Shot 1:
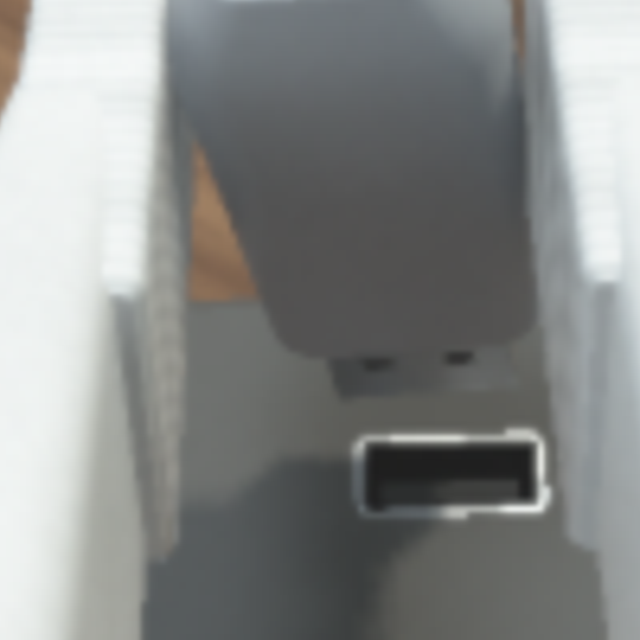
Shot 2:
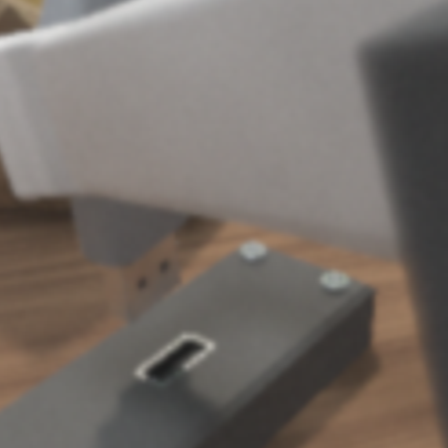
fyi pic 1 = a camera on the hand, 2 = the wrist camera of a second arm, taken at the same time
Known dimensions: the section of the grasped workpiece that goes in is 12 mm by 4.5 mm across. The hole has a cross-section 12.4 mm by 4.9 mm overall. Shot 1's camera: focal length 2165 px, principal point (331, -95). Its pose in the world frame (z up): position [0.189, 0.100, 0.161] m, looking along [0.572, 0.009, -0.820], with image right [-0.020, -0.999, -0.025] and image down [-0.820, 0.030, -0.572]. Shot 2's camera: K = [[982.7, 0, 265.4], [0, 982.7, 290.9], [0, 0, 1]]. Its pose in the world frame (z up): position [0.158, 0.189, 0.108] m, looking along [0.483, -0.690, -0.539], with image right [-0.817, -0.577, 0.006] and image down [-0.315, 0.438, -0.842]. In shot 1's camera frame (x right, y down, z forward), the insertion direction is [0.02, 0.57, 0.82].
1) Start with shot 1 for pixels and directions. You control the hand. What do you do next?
Tilt the grasped workpiece's upper end 6° right, pivoting on its bottom. Move the grasped workpiece 1.9 mm right and 3.6 mm towards the camera. Then guide it straight in.
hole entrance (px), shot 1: (450, 474)
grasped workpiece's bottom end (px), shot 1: (426, 362)
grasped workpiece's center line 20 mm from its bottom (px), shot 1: (392, 230)
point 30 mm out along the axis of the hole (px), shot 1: (460, 292)
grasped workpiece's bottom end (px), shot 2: (147, 299)
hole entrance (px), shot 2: (175, 359)
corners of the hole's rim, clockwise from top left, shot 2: (138, 372), (188, 335), (211, 345), (162, 384)
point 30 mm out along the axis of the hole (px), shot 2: (166, 190)
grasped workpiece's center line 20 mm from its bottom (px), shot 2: (128, 189)
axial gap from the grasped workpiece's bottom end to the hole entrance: 10.8 mm
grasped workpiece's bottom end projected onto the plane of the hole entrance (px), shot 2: (151, 355)
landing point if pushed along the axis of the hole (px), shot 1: (424, 423)
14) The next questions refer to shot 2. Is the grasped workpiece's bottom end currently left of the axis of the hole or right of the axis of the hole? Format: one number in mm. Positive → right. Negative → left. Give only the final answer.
-3.9
